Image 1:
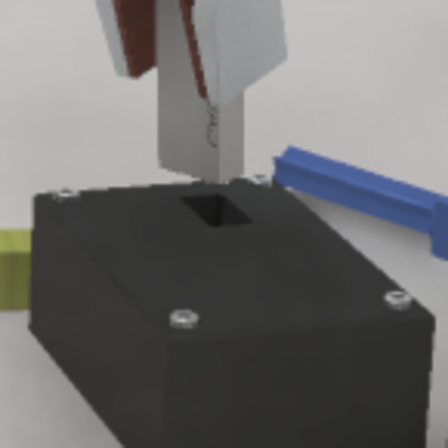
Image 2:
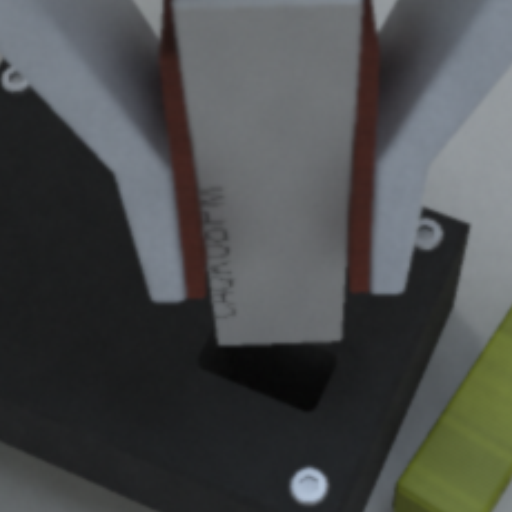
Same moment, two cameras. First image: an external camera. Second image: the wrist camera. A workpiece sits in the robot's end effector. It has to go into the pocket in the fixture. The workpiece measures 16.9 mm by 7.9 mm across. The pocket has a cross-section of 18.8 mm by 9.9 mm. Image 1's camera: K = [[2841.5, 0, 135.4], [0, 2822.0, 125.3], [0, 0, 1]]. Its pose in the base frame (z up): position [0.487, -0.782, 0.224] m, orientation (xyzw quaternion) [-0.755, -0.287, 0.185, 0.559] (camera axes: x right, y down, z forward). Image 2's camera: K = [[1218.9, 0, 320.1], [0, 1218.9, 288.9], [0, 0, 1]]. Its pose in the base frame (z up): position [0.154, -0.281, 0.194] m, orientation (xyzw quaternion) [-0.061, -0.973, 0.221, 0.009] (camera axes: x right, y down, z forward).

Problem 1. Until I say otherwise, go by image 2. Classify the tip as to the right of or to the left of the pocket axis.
right

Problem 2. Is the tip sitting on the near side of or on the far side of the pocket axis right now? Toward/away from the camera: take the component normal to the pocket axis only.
far side

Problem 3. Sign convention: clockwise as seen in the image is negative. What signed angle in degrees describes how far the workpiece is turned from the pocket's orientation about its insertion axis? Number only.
27

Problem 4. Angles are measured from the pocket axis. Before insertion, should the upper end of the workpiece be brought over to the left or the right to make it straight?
left

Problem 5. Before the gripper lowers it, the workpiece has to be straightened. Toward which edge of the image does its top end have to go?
Left

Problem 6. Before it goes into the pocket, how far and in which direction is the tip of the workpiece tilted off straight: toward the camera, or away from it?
3° toward the camera
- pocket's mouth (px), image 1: (216,210)
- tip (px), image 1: (201,171)
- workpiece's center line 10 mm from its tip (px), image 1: (200,125)
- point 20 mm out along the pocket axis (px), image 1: (221,117)
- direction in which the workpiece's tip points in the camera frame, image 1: [0.02, 0.94, 0.33]
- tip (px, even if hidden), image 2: (279,318)
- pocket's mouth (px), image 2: (267,361)
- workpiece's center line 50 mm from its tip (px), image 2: (271,94)
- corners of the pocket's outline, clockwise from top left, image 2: (223,308), (340,356), (312,415), (193,365)
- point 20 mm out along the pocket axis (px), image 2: (259,302)
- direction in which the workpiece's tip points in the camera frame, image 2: [-0.01, 0.49, 0.87]
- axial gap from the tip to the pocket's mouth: 8.3 mm
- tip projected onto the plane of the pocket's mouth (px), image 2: (281,342)
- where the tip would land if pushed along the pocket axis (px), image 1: (199,210)

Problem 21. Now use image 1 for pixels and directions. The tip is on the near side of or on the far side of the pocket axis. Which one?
near side
